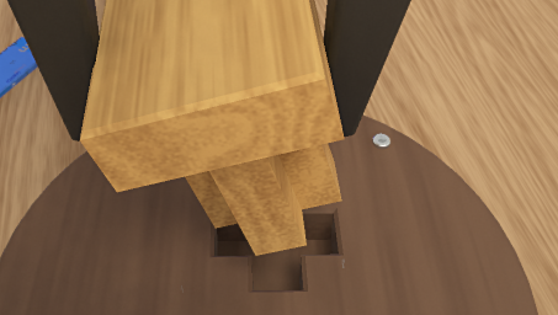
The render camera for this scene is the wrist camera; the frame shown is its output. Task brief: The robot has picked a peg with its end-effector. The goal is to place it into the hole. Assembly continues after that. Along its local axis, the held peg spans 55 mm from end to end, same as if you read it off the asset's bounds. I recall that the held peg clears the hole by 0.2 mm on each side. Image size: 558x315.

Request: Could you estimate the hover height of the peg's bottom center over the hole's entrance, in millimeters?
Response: 15.5 mm
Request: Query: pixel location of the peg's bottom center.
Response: (275, 194)
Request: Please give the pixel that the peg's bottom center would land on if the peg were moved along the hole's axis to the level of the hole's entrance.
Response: (275, 231)
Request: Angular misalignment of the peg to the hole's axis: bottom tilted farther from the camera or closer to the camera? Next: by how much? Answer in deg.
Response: farther, 1.5 degrees
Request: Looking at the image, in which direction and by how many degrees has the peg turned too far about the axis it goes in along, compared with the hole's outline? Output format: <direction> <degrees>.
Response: counterclockwise 2.3
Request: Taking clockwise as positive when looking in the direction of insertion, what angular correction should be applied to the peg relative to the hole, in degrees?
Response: 2.3°
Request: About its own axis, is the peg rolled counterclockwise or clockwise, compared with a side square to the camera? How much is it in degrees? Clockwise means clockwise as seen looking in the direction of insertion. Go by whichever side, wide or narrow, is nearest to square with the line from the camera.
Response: clockwise, 15.6 degrees
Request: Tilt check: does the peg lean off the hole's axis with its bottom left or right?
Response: right
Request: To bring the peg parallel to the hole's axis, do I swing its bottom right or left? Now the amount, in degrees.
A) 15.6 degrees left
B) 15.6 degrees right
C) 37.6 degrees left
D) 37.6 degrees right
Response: A
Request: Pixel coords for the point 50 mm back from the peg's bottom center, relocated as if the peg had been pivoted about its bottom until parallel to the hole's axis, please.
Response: (275, 31)
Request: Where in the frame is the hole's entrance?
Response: (275, 231)
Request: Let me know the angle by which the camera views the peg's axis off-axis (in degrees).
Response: 38.2 degrees
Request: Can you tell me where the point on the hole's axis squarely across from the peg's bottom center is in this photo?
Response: (275, 194)
